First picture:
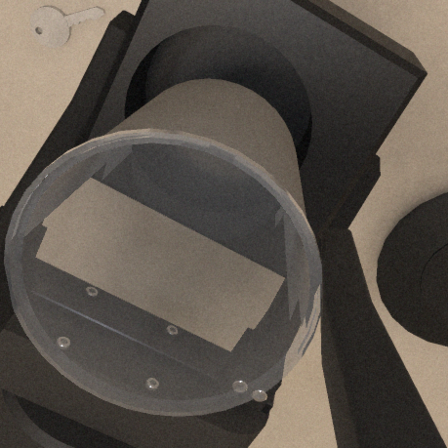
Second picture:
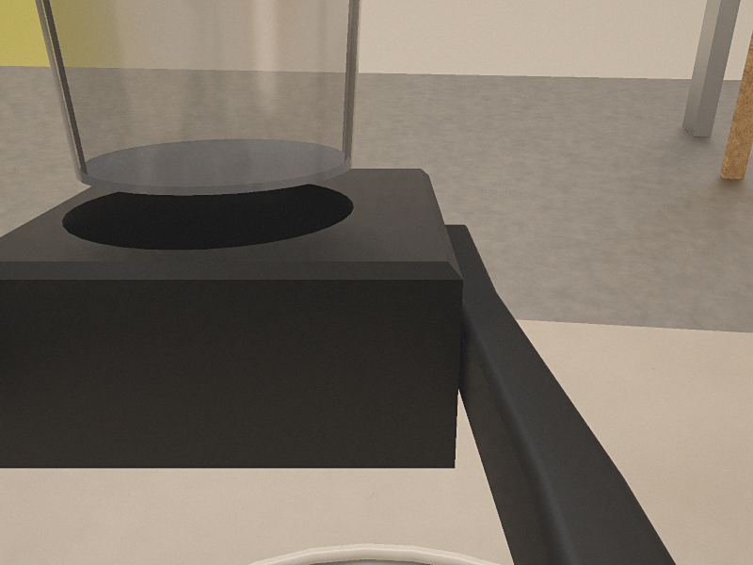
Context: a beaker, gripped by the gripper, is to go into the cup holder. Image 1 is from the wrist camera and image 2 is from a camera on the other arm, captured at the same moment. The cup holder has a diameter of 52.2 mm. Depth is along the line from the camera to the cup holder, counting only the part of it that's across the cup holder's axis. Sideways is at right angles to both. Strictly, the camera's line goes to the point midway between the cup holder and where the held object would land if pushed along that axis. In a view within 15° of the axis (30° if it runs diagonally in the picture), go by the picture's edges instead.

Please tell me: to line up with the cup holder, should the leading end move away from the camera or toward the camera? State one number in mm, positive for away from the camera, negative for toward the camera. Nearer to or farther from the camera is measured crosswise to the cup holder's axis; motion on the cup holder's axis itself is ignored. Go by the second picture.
8.4

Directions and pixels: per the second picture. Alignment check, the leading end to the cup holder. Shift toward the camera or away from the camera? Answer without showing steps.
away

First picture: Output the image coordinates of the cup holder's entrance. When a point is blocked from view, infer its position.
(218, 124)

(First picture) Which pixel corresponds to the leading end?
(212, 164)

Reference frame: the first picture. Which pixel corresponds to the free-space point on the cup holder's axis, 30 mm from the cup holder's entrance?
(203, 157)

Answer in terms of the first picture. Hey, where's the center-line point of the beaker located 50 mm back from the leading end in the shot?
(182, 240)

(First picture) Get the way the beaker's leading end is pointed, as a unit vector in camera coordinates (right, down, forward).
[0.03, -0.47, 0.88]

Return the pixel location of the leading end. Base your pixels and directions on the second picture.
(219, 164)

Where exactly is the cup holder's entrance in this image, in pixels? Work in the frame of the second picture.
(214, 207)

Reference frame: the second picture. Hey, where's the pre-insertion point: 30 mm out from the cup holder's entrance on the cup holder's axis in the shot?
(199, 37)

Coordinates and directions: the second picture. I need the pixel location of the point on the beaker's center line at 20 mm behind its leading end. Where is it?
(209, 41)

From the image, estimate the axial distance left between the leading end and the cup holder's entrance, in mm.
9.6 mm

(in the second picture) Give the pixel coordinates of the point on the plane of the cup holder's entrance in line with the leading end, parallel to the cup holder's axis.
(223, 218)

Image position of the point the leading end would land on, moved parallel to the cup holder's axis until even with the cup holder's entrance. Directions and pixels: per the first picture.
(216, 153)
